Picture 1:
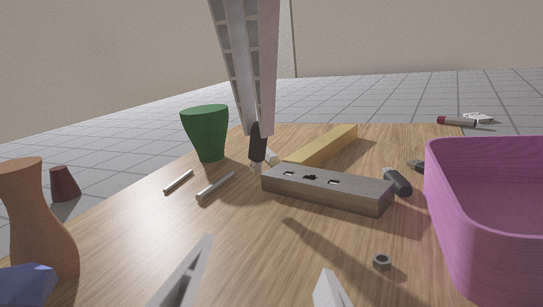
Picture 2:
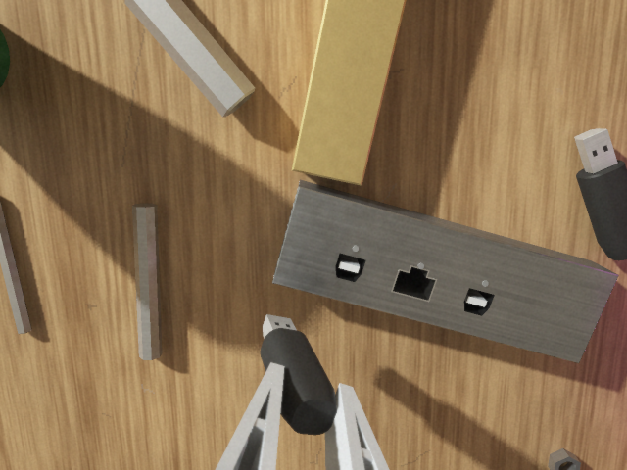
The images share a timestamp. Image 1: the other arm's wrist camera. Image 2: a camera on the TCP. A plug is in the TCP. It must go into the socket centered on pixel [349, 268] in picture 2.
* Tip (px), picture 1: x=254, y=170
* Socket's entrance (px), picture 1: x=288, y=173
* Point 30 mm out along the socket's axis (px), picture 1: x=285, y=140
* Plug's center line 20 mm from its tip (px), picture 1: x=257, y=150
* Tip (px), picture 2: x=275, y=326
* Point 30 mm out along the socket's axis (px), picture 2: x=358, y=303
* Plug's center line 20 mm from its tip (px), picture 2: x=290, y=361
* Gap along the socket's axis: 7.7 mm
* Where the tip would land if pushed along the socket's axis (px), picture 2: x=276, y=316
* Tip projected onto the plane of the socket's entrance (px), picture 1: x=255, y=179

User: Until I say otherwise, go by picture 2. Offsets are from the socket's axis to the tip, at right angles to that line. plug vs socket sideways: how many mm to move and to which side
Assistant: 23.4 mm, right

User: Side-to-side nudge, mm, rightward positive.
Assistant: 23.4 mm

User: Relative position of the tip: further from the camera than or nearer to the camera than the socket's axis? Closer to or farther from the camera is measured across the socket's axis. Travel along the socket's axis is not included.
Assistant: Further

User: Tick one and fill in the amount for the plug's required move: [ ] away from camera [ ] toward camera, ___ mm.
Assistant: Toward camera, 16.3 mm

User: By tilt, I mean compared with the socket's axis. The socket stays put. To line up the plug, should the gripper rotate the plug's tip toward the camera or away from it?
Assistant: Rotate the tip 5° away from the camera.

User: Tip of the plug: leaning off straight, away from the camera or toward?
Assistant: Toward

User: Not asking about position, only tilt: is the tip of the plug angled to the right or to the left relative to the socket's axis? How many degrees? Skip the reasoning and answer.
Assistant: 16° left

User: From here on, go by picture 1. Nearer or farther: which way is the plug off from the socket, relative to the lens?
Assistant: Nearer

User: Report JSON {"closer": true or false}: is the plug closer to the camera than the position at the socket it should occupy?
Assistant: {"closer": true}

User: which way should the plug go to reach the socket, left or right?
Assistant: right

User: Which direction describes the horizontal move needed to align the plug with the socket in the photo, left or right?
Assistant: Right

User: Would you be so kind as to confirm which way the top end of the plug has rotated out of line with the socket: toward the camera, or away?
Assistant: Toward

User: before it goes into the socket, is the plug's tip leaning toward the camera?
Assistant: no
